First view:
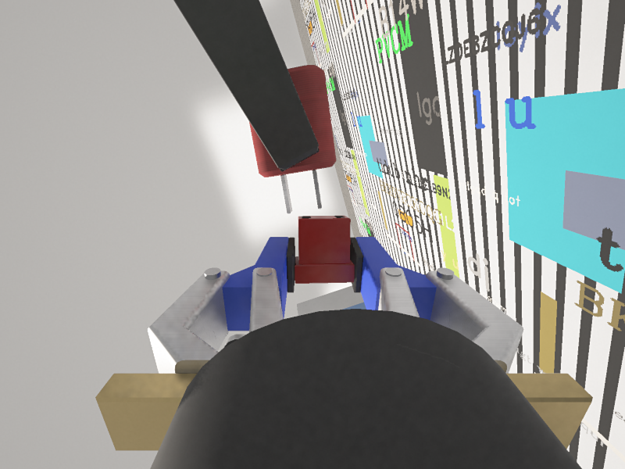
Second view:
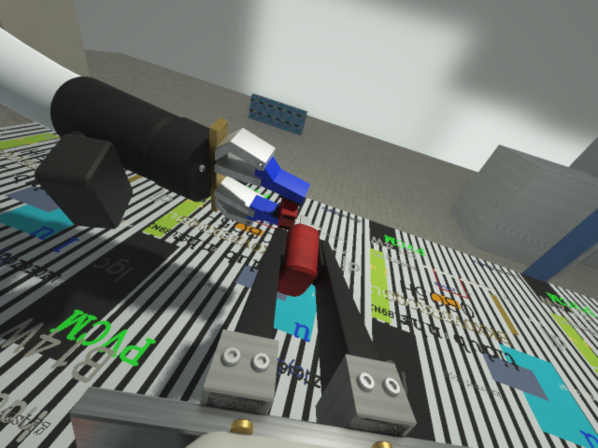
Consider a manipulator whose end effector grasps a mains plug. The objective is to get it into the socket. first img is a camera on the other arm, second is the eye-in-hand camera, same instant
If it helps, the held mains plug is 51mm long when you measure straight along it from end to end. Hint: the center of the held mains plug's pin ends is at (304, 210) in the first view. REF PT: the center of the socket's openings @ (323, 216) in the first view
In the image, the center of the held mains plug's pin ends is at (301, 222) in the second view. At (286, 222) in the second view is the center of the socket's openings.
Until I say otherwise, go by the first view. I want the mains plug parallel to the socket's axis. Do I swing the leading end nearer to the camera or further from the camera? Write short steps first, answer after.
If it were straight, the mains plug would be seen about 86° from end-on
It's seen about 84° from end-on
Its rear end leans 86 - 84 = 2° nearer to the camera, so its leading end points further from the camera
=> Nearer
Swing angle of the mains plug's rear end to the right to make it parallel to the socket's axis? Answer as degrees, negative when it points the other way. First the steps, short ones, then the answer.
Leading end at (304, 210)
10 mm back along its center line: (301, 186)
If it were straight, that would be at (304, 186)
The difference has a component of 3.6 px to the left
At about 2.45 px/mm, that's 3.6 / 2.45 = 1.5 mm
Its rear end leans asin(1.5 / 10) = 9° that way, so its leading end points to the right
=> 9
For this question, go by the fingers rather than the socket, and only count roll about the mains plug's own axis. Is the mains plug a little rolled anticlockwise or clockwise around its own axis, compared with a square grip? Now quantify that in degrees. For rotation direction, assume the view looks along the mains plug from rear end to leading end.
Clockwise, 6 degrees
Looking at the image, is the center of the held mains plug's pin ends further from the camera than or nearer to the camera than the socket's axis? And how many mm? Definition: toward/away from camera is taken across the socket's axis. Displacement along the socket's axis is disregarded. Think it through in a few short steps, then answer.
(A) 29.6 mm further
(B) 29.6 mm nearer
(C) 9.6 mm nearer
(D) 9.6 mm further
The first view: leading end at (304, 210), socket at (323, 216)
The second view: leading end at (301, 222), socket at (286, 222)
Let g be the gap along the axis, d the offset away from the first view's camera, and s the offset to the right in the first view
s ≈ -7.2 mm
In the first view it looks 2.6 mm out along the axis: 1.0 g + 0.1 d = 2.6
In the second view it looks 10.7 mm across the axis (right is positive): 0.99 d - 0.17 s = 10.7
Solving: g = 1.6 mm, d = 9.6 mm
=> D
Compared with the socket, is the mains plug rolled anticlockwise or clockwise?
Clockwise
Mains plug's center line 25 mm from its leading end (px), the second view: (298, 249)
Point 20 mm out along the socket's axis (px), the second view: (282, 245)
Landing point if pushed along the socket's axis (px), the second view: (301, 220)
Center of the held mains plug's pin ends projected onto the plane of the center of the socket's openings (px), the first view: (305, 214)
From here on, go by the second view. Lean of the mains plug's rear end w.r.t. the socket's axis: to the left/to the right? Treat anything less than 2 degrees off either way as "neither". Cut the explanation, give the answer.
neither
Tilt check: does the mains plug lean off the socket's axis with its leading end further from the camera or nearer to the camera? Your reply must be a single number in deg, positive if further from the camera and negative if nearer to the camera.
9
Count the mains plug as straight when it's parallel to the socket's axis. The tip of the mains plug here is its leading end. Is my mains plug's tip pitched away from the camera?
Yes.
